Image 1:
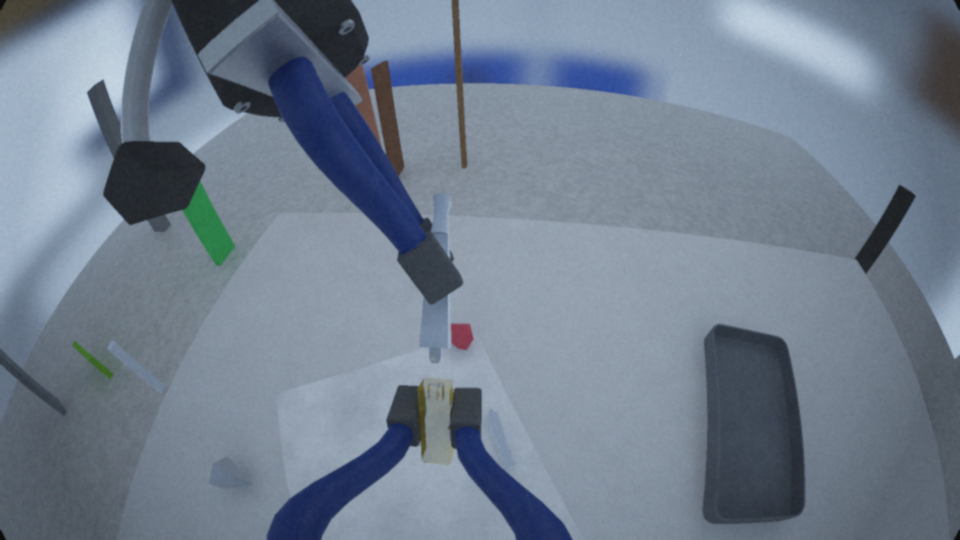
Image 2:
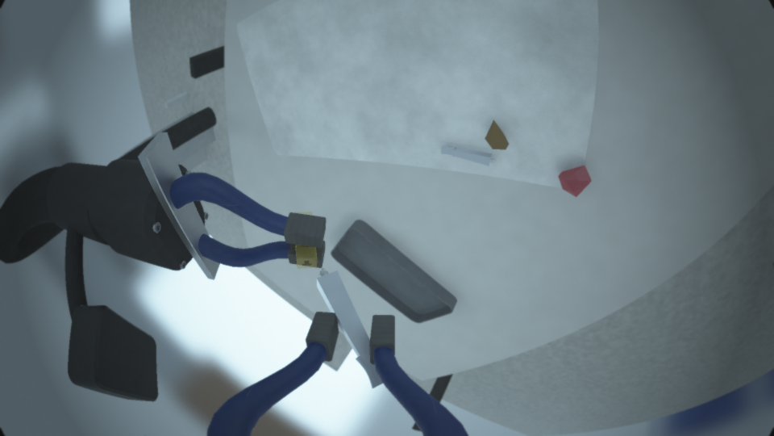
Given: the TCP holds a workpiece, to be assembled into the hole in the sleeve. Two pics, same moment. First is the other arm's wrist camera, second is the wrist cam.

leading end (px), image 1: (435, 363)
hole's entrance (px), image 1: (435, 384)
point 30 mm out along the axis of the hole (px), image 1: (435, 286)
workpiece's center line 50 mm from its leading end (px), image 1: (441, 215)
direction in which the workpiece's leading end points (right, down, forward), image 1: [-0.02, 0.98, -0.22]
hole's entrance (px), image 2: (306, 263)
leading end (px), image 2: (322, 269)
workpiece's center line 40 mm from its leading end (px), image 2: (363, 348)
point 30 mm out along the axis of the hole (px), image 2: (314, 325)
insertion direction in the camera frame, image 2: [-0.24, -0.78, 0.58]
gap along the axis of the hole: 4 mm
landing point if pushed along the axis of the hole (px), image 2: (321, 260)
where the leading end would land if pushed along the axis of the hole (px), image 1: (435, 376)
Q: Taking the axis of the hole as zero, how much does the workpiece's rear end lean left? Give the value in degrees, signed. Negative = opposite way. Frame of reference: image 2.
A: -16
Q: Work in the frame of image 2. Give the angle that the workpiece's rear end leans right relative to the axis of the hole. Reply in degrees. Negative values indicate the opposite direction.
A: +16
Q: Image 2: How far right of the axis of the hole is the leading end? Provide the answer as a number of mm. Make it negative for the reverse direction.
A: +7
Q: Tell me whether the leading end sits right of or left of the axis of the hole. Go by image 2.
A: right
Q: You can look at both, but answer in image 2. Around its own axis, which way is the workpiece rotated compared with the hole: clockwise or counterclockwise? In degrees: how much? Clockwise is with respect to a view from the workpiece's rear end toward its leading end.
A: Can't tell exactly from this view: somewhere between 2° clockwise and 26° counterclockwise. A closer look or another angle would help.
